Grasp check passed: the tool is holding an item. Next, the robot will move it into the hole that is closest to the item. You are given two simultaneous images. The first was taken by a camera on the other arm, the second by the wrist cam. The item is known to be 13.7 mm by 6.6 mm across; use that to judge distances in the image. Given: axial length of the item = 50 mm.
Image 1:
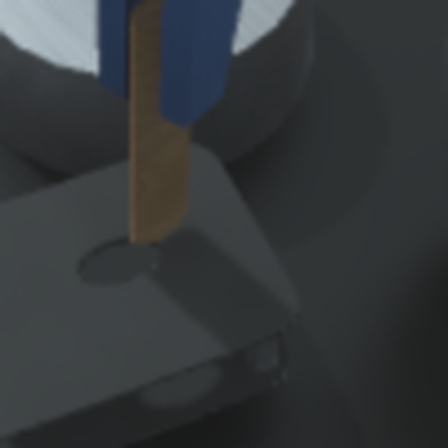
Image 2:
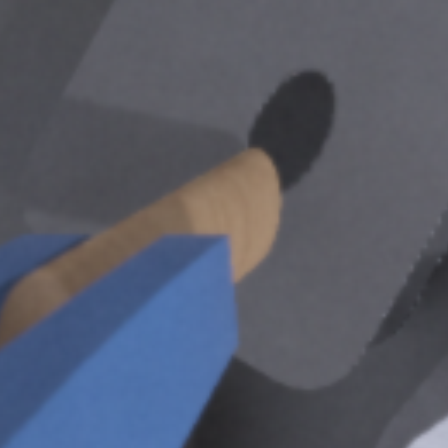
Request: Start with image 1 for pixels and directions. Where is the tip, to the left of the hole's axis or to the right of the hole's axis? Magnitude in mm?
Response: right, 6.7 mm
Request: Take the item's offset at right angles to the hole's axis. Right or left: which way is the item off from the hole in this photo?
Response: It's off to the right.
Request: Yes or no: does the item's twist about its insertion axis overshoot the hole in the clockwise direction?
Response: No
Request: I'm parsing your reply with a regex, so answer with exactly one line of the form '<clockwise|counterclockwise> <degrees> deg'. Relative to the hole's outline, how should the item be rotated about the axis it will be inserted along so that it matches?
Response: clockwise 23 deg
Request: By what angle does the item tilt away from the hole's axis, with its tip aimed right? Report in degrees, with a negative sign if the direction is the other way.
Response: 0
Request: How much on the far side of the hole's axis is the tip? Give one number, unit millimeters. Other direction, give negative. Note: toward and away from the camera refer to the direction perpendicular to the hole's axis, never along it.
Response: +5.2
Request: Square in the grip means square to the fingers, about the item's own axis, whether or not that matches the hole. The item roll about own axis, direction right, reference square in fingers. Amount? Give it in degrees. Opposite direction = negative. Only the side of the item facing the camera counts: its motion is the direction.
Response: -7
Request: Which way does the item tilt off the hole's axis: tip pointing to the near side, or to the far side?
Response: near side
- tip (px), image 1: (158, 221)
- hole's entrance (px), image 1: (120, 260)
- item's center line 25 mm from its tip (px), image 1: (161, 121)
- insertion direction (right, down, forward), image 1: [0.02, 0.64, 0.77]
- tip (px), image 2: (250, 208)
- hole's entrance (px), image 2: (286, 132)
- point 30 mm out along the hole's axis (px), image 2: (170, 158)
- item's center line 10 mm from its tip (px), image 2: (220, 230)
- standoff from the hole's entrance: 5.0 mm
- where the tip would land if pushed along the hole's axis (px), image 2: (266, 202)
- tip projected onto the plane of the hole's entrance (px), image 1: (158, 237)
